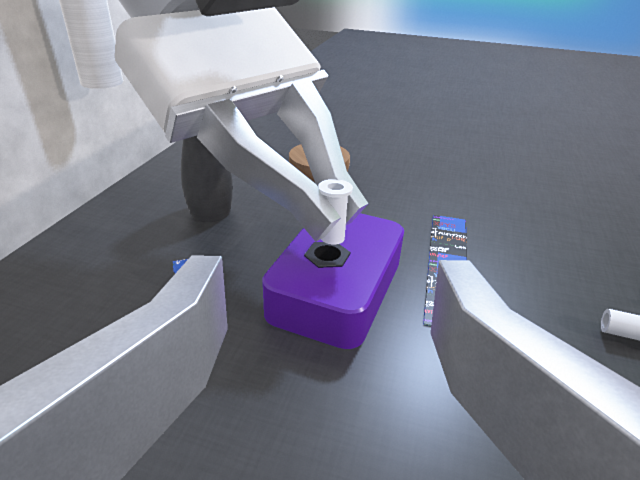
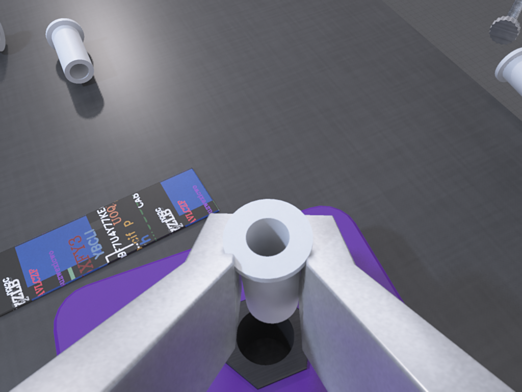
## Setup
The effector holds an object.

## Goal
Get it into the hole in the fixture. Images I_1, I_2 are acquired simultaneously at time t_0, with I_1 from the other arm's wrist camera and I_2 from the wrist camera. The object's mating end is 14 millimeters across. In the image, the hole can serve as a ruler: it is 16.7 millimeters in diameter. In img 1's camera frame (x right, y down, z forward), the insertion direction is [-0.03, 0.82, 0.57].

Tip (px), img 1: [332, 237]
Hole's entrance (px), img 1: [327, 253]
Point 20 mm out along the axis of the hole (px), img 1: [329, 225]
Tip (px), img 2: [272, 297]
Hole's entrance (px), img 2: [265, 335]
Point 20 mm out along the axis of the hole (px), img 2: [264, 308]
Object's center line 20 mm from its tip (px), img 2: [269, 264]
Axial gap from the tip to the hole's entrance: 15 mm
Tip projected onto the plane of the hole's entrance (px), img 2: [272, 318]
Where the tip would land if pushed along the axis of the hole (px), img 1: [331, 258]
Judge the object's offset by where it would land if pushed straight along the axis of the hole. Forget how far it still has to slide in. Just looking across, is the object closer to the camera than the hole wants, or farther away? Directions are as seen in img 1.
closer
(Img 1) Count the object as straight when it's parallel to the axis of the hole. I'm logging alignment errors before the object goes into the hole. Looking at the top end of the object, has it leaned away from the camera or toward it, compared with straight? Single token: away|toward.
away
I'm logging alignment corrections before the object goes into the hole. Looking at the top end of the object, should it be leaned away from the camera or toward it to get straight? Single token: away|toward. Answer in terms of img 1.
toward
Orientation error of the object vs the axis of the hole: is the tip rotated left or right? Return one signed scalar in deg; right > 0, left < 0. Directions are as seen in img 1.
0
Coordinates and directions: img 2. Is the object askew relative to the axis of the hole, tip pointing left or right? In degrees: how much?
2 degrees right
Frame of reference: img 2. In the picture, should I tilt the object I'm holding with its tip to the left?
Yes
